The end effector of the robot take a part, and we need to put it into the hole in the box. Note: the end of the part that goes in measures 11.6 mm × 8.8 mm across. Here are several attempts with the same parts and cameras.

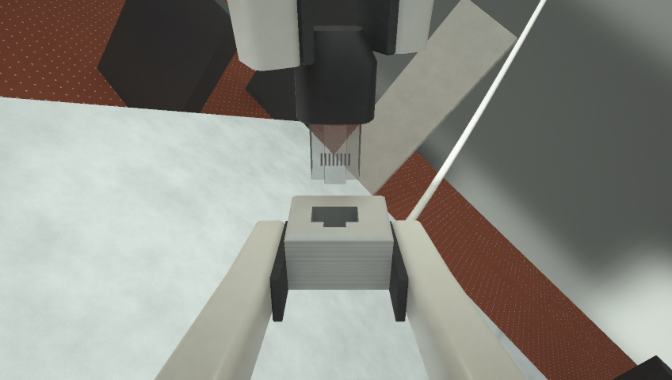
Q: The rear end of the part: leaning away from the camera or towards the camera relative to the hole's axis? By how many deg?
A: 0°
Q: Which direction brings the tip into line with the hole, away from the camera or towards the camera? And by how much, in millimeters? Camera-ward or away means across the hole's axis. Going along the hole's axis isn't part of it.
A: away, 0.2 mm

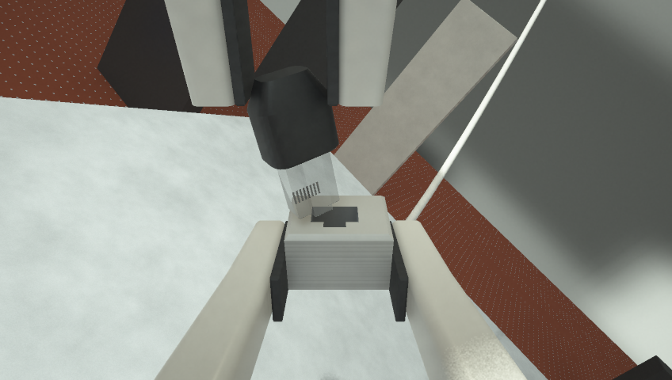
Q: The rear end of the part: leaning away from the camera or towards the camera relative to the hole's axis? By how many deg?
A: away, 1°
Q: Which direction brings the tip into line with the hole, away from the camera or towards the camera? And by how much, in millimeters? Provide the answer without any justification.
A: away, 1.7 mm

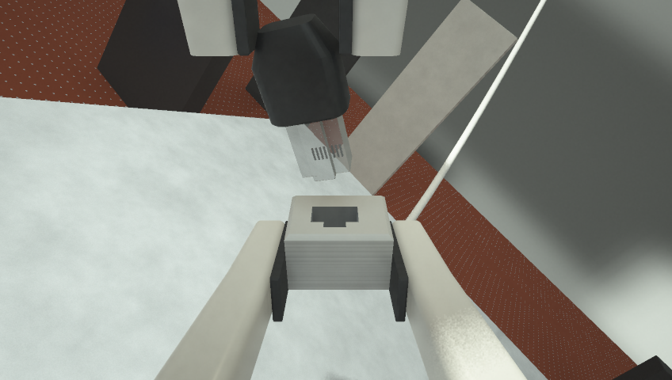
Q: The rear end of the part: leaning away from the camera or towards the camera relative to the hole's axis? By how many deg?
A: towards, 5°
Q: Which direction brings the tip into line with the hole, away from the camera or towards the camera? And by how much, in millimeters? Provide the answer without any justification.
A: away, 1.7 mm

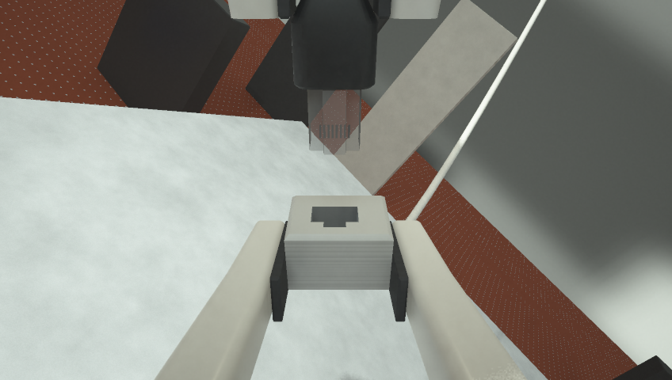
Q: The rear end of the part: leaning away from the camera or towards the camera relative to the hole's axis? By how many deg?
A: 0°
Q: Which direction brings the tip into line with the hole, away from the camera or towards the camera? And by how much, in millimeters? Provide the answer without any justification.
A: 0.0 mm

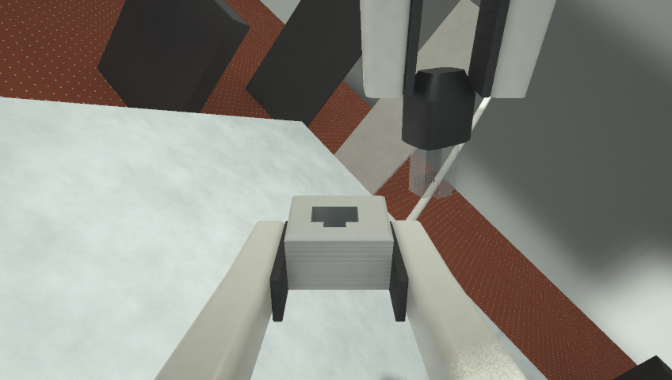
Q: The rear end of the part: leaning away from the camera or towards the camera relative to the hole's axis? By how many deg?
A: away, 5°
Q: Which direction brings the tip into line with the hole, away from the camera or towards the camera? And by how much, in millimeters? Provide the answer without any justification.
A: towards, 15.6 mm
